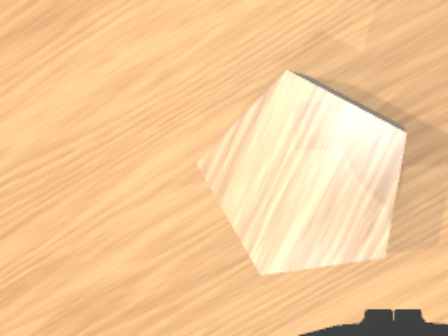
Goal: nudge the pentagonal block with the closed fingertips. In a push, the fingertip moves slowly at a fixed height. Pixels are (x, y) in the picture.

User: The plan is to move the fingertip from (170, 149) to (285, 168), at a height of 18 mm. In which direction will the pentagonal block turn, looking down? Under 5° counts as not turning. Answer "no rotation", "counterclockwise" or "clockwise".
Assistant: no rotation
